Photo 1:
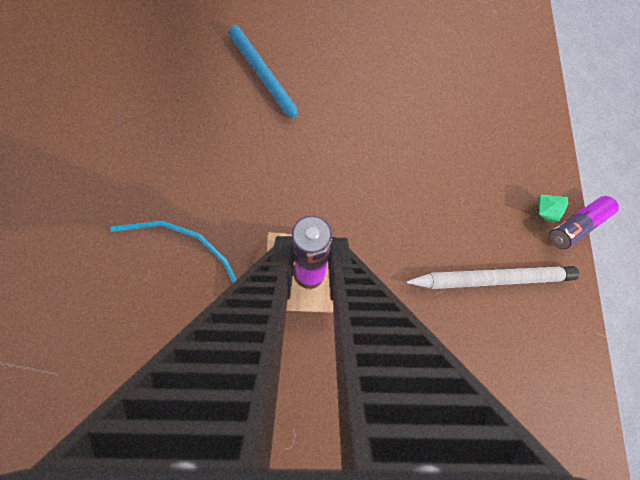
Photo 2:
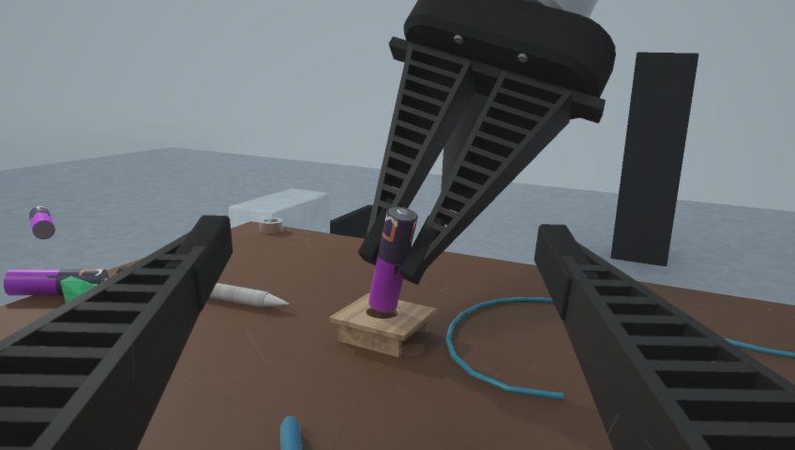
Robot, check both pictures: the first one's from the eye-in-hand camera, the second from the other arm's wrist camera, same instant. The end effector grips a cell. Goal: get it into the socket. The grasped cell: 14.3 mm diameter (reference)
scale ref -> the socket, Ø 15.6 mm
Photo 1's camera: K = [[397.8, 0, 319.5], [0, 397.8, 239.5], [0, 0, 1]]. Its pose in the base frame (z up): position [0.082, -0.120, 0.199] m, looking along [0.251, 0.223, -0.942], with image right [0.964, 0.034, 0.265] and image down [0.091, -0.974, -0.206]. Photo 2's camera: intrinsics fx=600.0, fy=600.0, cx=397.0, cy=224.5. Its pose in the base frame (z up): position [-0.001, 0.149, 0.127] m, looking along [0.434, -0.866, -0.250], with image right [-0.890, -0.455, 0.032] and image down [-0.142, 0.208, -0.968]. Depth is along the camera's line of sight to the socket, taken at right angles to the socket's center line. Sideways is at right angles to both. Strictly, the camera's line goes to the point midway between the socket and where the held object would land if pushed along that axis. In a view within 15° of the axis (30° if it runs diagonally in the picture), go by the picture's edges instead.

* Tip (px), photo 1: (310, 270)
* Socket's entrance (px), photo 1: (308, 272)
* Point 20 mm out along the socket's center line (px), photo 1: (319, 266)
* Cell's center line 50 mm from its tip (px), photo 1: (311, 233)
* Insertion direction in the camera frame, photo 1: [-0.26, 0.21, 0.94]
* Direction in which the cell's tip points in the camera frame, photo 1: [-0.03, 0.34, 0.94]
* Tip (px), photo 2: (382, 304)
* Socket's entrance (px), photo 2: (382, 311)
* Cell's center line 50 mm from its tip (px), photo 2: (402, 213)
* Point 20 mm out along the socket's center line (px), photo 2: (383, 273)
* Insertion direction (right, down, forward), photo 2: [-0.03, 0.97, 0.25]
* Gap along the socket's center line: 4 mm
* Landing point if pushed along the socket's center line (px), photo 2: (382, 312)
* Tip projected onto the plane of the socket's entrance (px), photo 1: (308, 271)
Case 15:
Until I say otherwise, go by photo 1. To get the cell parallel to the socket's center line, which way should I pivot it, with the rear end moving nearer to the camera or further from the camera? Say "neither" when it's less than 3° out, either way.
Further
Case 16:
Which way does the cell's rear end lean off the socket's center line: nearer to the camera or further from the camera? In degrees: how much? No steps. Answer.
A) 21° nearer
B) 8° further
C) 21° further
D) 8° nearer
D
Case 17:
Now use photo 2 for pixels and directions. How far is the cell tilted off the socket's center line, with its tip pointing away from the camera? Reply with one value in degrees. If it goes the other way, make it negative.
13
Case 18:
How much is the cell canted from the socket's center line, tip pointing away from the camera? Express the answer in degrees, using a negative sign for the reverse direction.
13
